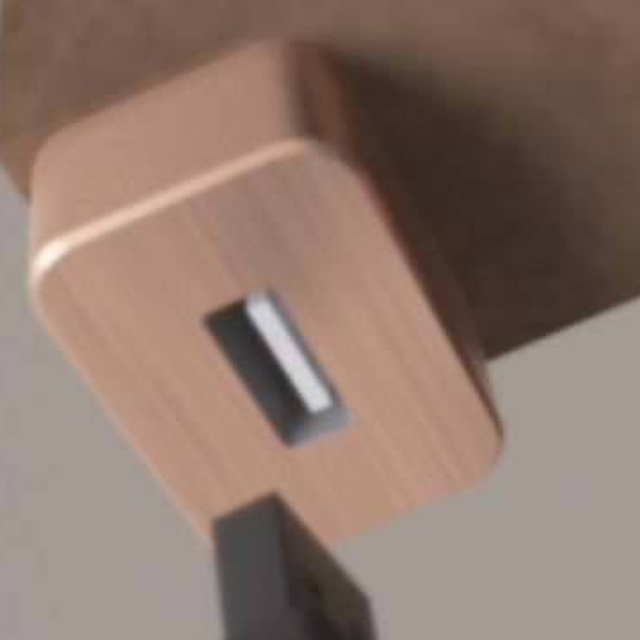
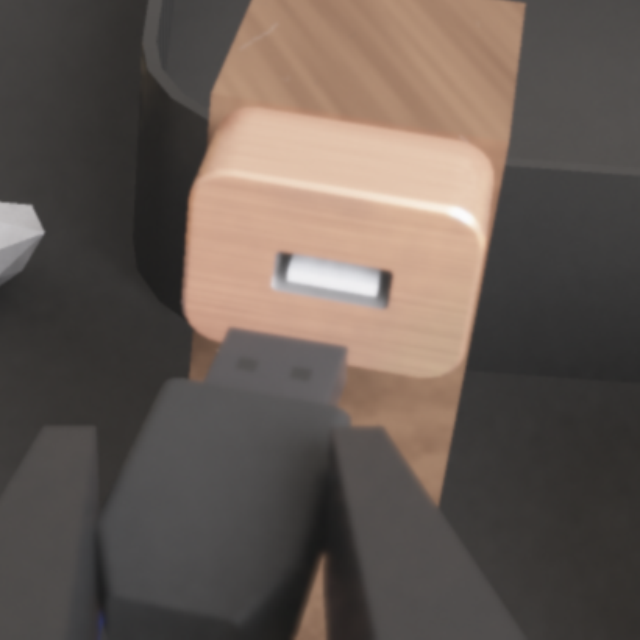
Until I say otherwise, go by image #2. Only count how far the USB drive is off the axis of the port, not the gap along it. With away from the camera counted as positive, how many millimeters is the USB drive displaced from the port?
-1.3 mm
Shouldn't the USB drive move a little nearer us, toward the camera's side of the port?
No
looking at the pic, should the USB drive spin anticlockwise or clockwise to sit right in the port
clockwise
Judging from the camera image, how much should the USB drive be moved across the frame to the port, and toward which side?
2.4 mm toward the right
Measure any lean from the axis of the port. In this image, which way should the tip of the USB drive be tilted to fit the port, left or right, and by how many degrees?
Left, 4 degrees
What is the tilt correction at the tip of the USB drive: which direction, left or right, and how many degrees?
Left, 4°
